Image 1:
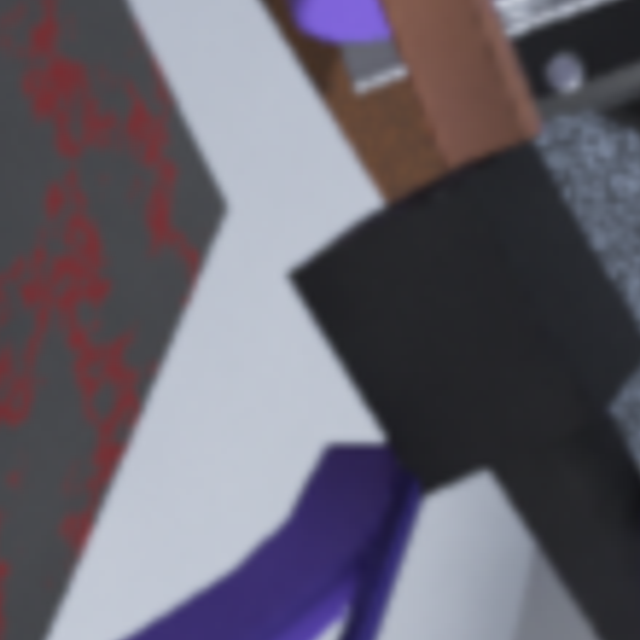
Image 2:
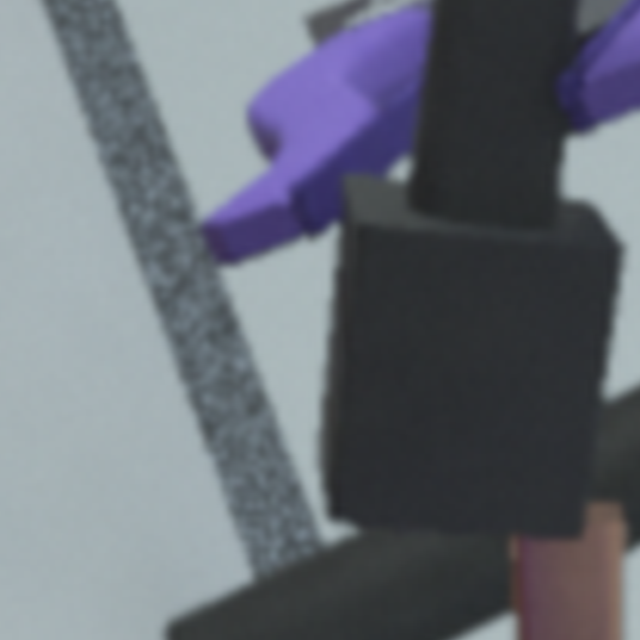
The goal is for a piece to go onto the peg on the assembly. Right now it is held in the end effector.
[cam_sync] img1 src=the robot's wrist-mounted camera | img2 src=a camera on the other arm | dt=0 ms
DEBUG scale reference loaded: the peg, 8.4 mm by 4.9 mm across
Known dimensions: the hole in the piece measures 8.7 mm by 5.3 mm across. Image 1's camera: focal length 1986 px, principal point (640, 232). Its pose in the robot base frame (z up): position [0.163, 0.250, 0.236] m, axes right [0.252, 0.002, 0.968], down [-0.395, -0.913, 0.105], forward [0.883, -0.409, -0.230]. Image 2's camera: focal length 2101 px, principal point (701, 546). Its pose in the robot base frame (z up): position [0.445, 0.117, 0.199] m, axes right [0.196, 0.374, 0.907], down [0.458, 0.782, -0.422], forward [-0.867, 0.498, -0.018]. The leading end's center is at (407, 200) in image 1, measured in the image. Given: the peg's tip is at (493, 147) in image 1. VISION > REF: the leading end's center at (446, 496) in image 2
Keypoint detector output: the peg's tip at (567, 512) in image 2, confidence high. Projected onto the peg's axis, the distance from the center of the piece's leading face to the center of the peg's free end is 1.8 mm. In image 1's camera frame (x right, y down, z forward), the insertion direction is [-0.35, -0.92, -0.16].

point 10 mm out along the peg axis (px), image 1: (538, 262)
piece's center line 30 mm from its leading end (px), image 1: (589, 506)
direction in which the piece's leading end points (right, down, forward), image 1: [-0.49, -0.86, -0.14]
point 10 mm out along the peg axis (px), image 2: (564, 384)
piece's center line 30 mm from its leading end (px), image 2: (495, 92)
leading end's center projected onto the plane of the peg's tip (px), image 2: (447, 519)
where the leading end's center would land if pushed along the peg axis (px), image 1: (398, 180)
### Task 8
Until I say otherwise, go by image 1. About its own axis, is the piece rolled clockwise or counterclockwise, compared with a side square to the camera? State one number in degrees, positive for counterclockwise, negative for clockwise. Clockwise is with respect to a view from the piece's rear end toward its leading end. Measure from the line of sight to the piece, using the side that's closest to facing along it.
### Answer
30.2
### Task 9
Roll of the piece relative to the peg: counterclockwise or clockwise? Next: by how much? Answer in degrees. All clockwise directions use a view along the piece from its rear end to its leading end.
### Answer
counterclockwise, 12.5 deg
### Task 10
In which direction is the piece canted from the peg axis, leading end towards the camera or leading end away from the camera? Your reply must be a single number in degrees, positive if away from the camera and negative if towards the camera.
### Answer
1.9
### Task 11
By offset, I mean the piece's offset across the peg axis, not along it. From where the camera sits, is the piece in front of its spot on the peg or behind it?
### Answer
behind
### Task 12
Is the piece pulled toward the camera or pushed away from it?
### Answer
pushed
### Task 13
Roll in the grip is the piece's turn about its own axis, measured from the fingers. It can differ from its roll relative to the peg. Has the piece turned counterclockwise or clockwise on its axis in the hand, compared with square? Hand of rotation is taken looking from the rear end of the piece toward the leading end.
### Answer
counterclockwise
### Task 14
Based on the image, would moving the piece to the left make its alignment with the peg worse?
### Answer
Yes
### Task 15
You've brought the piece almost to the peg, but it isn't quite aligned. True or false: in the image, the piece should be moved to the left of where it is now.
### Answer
False
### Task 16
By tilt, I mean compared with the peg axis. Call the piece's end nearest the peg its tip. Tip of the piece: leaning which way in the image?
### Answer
Left
